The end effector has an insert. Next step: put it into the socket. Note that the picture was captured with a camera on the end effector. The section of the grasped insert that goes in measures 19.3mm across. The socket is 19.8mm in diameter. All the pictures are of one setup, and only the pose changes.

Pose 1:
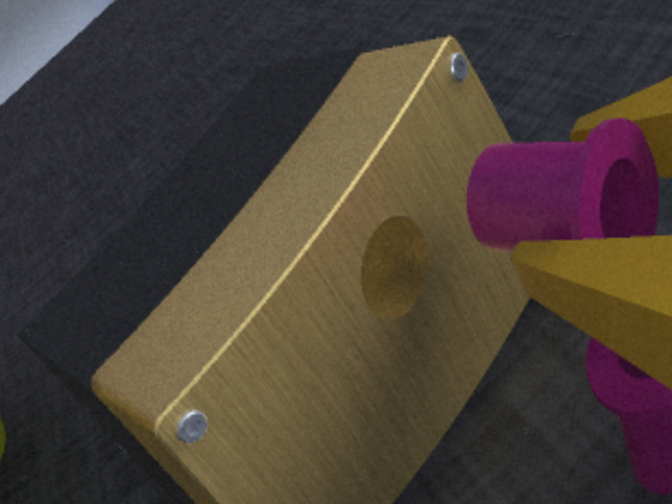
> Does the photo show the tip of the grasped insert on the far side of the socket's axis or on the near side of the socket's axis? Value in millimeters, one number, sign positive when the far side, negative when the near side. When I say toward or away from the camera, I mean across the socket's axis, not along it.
11
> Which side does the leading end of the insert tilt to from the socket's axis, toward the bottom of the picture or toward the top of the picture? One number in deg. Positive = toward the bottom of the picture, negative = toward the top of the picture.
-1
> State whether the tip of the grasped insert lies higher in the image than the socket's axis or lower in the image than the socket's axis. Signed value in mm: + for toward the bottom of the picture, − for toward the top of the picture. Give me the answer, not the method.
-15
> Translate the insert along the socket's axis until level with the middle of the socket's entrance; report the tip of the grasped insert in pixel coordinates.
(439, 194)
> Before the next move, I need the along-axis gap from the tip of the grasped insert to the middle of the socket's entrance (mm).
16

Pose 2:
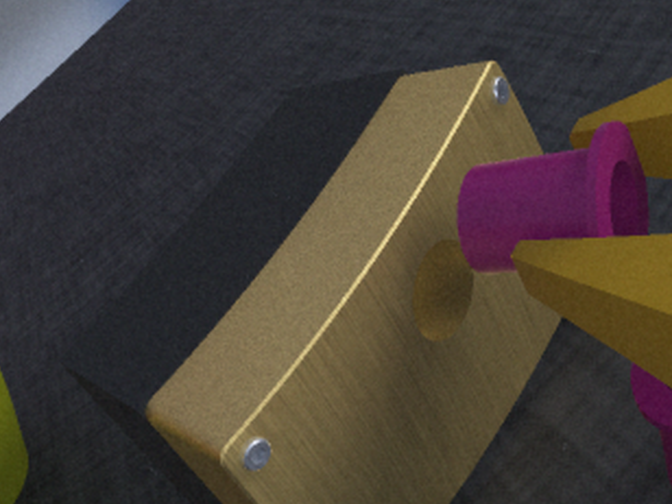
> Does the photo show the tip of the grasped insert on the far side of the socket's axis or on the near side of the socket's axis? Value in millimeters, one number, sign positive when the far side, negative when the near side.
-4
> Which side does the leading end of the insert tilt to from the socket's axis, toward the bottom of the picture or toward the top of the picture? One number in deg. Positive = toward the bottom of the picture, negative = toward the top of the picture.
6
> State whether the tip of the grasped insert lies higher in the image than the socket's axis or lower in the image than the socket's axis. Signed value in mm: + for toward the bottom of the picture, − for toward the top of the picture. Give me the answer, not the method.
-14
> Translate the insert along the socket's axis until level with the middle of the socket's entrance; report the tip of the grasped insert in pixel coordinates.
(438, 216)
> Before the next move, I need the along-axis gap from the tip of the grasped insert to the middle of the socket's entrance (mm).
12

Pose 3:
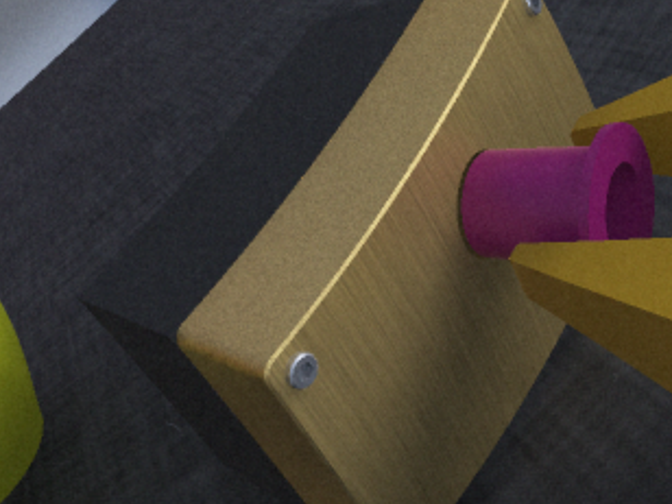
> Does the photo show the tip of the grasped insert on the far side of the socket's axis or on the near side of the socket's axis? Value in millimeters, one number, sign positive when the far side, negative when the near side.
0
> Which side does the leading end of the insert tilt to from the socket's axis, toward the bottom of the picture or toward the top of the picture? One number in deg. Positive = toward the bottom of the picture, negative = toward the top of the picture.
0
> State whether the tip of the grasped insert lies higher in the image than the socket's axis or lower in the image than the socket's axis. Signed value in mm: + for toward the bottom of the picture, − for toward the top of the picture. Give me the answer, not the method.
0
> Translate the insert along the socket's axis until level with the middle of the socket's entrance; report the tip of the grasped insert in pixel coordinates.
(487, 203)
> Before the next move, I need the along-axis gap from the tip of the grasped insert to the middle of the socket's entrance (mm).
1

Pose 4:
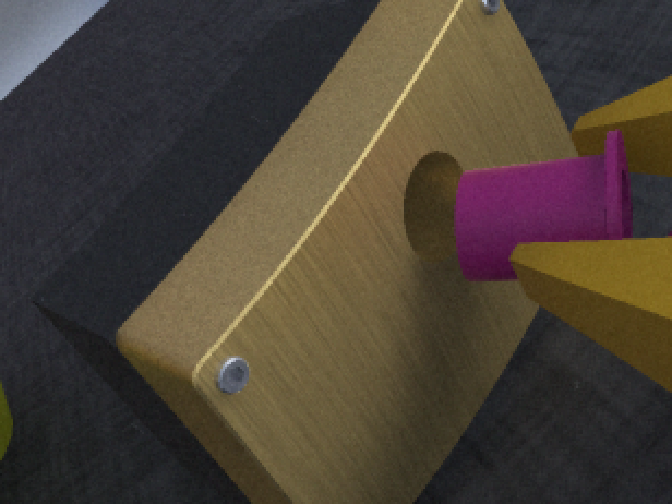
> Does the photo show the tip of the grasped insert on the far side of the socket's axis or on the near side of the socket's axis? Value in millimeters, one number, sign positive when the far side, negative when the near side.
3
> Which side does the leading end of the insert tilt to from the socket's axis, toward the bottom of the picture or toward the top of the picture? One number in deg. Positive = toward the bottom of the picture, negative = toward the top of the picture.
6
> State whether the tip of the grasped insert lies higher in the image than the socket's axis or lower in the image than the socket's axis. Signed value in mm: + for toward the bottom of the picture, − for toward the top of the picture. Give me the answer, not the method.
3
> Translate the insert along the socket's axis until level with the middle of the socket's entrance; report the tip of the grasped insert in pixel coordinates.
(447, 224)
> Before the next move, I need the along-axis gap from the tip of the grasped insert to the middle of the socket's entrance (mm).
6

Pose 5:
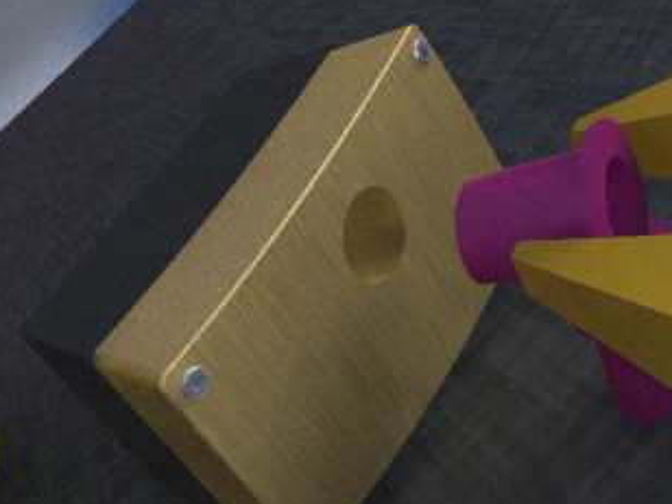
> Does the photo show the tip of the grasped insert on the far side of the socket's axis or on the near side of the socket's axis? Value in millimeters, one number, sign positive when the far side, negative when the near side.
2
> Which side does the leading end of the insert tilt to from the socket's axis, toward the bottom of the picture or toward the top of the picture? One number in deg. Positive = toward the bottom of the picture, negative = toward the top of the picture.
7
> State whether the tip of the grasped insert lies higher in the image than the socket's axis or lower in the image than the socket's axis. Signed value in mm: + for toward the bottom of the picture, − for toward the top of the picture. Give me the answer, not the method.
-1
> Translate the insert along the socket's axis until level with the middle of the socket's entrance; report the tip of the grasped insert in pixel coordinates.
(381, 232)
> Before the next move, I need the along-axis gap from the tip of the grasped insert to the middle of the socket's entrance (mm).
28

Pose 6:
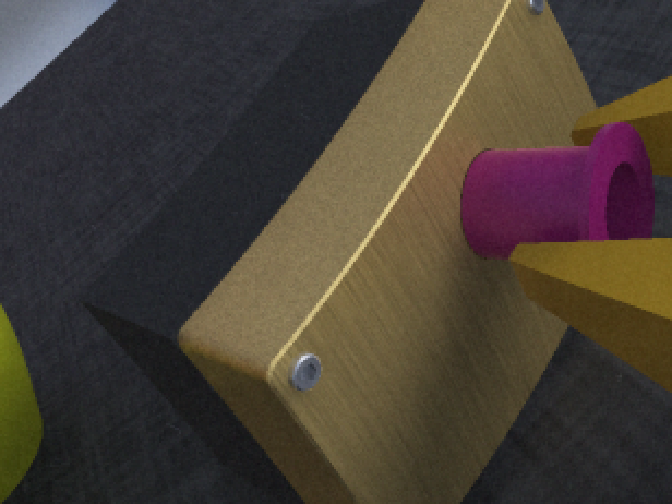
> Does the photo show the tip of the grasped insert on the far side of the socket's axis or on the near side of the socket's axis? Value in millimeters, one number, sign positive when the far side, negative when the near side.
0
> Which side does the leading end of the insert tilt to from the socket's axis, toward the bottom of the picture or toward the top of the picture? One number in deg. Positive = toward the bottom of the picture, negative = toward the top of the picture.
0
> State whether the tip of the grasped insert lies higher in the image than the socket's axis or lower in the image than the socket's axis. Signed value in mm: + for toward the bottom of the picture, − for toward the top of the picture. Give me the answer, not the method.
0
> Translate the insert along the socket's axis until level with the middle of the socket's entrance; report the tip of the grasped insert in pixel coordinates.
(491, 204)
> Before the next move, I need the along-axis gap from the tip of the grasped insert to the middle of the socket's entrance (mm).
0

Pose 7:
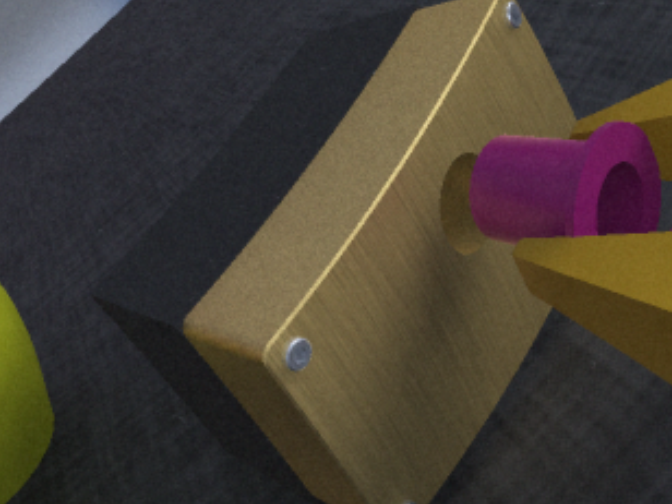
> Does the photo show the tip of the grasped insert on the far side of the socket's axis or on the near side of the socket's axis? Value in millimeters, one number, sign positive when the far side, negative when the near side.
-4
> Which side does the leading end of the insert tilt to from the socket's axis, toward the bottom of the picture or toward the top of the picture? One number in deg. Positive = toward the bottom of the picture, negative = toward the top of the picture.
-6
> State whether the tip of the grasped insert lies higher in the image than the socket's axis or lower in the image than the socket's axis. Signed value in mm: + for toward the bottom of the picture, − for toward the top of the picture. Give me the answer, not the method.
-3
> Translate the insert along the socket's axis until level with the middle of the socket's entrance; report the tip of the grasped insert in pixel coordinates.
(459, 187)
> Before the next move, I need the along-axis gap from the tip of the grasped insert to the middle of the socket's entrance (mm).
12

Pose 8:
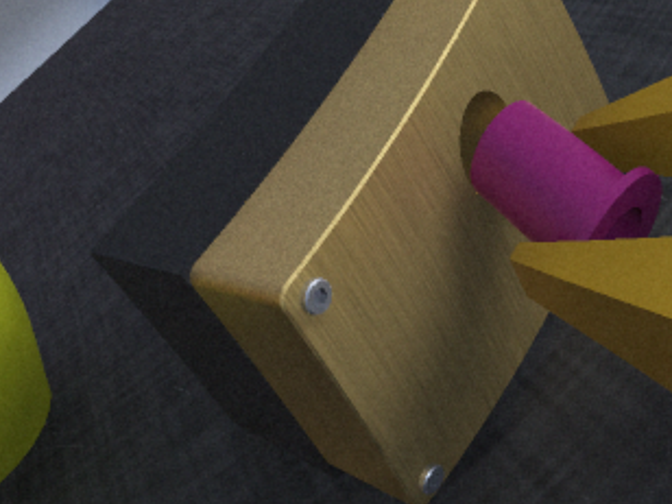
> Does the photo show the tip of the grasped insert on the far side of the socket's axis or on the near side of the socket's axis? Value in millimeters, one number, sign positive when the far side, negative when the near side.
-2
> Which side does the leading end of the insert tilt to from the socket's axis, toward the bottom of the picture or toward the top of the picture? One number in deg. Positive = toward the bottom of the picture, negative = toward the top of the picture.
-31
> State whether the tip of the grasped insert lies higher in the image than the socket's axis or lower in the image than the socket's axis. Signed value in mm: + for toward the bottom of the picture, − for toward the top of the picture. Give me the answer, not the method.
1
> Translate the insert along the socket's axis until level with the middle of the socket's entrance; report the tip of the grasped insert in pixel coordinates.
(485, 149)
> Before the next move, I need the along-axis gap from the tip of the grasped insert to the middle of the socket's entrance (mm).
5
